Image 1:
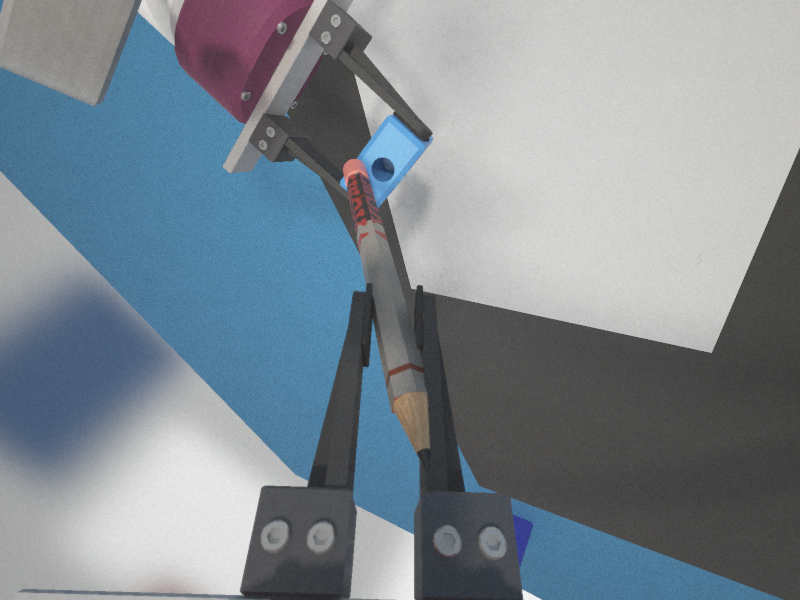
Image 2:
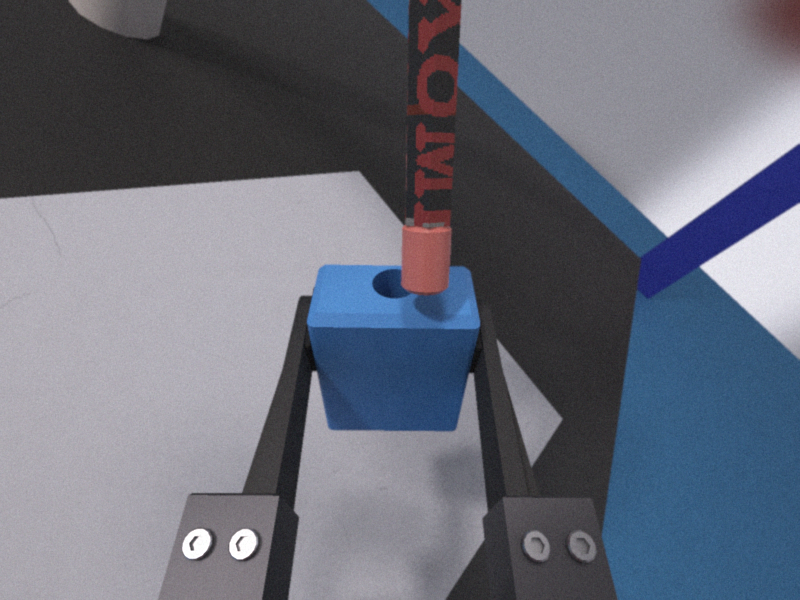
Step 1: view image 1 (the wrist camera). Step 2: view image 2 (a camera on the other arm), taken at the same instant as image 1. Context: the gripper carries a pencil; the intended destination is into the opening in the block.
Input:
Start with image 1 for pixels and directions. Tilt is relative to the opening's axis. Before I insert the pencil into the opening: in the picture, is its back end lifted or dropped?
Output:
Dropped
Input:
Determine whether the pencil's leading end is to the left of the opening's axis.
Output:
yes
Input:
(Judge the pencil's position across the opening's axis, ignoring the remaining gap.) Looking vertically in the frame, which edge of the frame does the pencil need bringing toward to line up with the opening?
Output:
The bottom edge
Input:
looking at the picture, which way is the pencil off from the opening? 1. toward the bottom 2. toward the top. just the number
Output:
2
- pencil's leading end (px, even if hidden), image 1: (354, 169)
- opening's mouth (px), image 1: (382, 169)
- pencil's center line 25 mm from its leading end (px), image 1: (360, 193)
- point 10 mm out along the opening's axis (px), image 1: (378, 173)
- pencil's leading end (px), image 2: (424, 289)
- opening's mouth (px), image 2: (394, 283)
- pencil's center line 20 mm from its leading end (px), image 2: (427, 197)
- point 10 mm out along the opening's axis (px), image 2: (394, 251)
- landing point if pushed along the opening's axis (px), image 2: (422, 311)
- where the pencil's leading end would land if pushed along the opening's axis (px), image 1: (358, 166)
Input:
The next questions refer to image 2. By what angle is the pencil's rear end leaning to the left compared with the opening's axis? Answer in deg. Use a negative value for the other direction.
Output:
1
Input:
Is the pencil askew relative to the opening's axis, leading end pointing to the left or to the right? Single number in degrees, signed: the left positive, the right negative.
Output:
-1
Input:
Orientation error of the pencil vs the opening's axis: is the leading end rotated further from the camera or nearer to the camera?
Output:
nearer
